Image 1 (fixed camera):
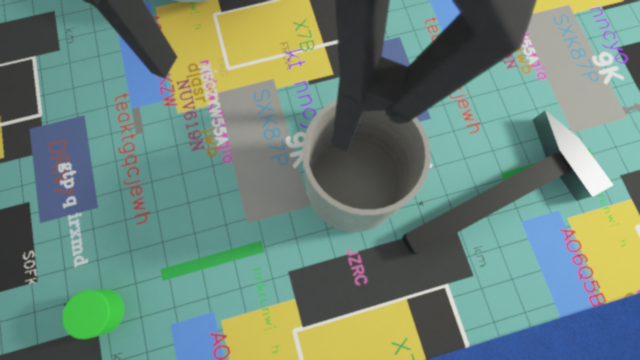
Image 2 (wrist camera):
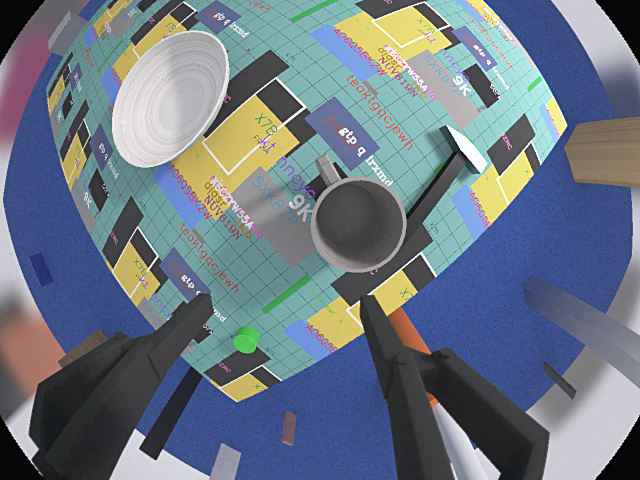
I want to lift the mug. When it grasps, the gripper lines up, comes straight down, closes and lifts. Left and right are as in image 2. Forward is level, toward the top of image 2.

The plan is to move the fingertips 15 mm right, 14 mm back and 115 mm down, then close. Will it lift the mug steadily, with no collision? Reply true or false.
false

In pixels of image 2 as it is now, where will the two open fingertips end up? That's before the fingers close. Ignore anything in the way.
[275, 265] and [354, 263]

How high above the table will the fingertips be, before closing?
62 mm

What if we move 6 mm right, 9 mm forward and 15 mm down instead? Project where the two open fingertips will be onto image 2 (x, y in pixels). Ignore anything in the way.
[229, 279] and [367, 278]

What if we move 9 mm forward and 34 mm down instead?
[231, 269] and [352, 268]

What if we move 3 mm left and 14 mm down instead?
[217, 293] and [350, 294]

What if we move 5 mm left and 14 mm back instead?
[209, 323] and [348, 328]

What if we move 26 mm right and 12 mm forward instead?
[254, 286] and [410, 283]

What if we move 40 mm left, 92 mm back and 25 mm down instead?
[206, 376] and [296, 386]

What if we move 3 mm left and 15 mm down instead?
[218, 292] and [350, 293]

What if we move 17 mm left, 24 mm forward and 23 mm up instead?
[155, 275] and [328, 280]
